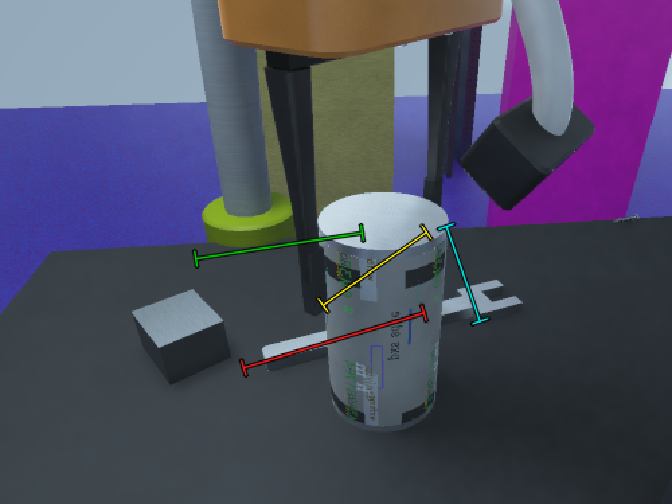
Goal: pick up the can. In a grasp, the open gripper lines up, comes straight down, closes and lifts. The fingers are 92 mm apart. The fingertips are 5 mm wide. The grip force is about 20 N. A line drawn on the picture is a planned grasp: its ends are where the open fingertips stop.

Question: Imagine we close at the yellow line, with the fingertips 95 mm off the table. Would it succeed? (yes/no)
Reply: yes
